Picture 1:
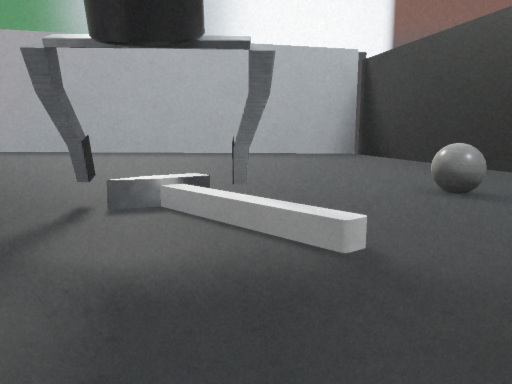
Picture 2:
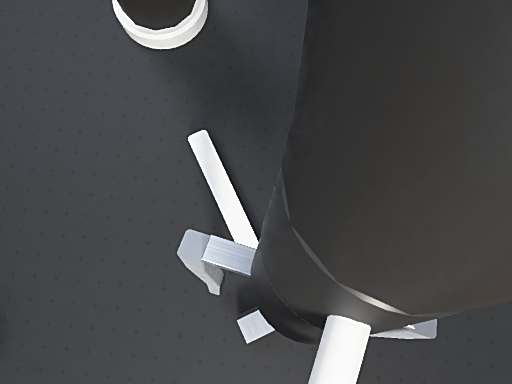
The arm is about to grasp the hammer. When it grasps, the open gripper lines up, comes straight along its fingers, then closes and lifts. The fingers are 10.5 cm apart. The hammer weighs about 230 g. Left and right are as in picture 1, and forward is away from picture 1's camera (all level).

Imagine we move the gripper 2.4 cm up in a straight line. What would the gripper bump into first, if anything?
Nothing
